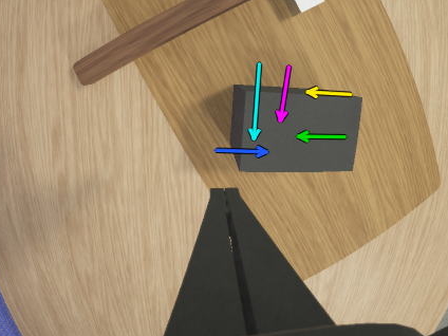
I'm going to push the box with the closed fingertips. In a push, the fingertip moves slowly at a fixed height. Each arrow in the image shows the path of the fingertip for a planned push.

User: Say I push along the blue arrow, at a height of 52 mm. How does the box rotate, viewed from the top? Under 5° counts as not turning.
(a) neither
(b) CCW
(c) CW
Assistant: b
